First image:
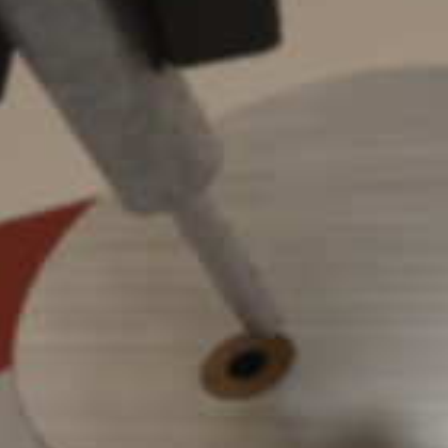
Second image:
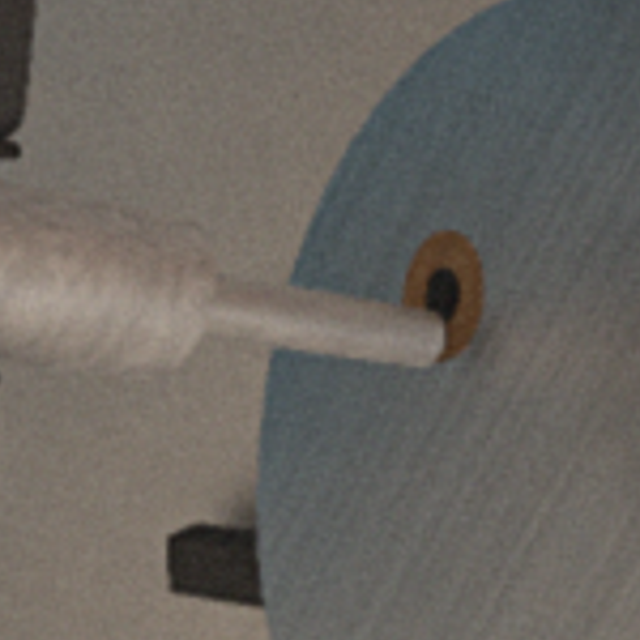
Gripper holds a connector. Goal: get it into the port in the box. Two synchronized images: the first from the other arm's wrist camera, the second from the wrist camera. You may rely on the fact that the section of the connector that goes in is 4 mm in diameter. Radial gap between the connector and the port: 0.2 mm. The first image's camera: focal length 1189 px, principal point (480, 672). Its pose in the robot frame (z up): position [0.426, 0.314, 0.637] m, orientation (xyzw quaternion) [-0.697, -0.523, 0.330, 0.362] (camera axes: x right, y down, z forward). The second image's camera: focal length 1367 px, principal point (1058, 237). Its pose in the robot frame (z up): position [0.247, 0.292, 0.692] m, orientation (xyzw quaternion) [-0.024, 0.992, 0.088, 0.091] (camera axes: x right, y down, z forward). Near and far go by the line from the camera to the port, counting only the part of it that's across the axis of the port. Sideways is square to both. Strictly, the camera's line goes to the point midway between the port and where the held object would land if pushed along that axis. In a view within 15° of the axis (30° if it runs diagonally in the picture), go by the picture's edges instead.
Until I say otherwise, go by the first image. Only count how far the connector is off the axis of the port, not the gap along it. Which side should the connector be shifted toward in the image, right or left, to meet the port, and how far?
Left, 3.3 mm
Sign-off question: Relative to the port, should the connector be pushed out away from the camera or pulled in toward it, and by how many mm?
In toward the camera, 1.6 mm
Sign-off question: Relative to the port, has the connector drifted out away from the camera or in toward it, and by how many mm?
Out away from the camera, 1.6 mm
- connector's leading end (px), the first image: (268, 329)
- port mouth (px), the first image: (247, 364)
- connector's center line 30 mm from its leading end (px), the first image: (90, 43)
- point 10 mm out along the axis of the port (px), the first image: (207, 280)
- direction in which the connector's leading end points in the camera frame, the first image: [0.31, 0.49, 0.81]
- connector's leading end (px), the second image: (433, 340)
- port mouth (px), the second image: (442, 295)
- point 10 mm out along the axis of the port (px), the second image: (308, 287)
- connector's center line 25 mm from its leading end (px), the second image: (39, 277)
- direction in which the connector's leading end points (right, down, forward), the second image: [0.51, 0.20, 0.84]
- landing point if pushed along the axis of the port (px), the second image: (452, 341)
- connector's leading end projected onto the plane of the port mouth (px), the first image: (274, 341)
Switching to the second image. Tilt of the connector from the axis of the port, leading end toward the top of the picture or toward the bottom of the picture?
down
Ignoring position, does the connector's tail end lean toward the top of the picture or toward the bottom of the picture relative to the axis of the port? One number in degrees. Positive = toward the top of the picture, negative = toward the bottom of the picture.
7
